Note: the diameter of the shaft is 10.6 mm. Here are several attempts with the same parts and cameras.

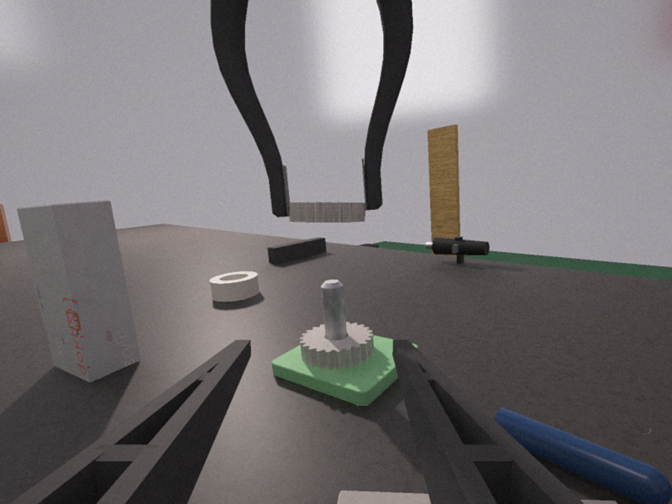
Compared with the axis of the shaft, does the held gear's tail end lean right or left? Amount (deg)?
Right, 4.8°
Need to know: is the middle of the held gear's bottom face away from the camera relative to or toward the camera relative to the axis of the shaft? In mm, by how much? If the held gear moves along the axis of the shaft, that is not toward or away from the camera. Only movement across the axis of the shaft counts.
Away, 5 mm
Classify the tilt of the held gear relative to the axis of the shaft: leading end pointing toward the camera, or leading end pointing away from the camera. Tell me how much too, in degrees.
Toward, 3.2°
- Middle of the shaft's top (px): (331, 281)
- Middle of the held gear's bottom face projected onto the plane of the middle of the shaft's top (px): (332, 278)

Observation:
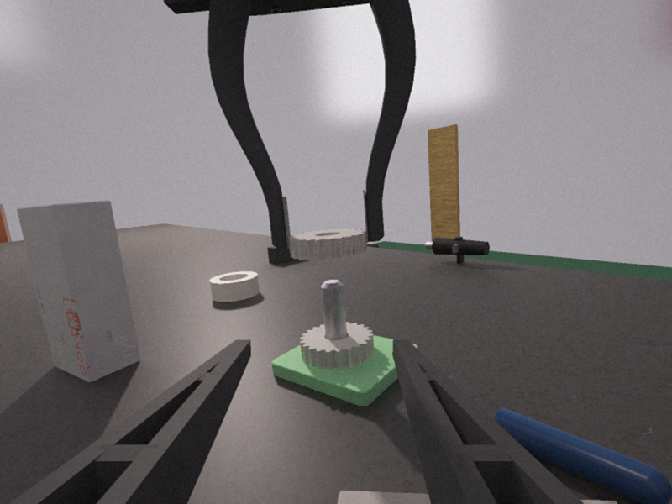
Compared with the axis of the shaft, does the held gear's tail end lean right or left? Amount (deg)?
0.0°
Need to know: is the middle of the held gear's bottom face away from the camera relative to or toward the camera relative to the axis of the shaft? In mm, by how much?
0 mm
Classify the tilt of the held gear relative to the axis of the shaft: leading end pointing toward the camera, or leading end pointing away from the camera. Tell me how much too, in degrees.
0.0°
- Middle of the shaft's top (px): (331, 281)
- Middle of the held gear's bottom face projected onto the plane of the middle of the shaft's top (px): (331, 281)

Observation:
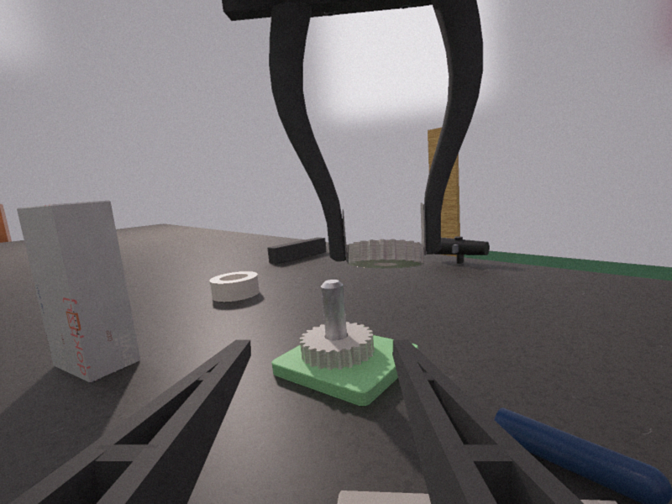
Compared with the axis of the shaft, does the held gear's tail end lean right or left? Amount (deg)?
Right, 4.5°
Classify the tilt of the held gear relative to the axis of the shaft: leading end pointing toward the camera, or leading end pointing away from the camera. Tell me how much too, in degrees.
Toward, 19.2°
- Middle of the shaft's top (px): (331, 281)
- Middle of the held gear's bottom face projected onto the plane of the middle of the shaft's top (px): (385, 277)
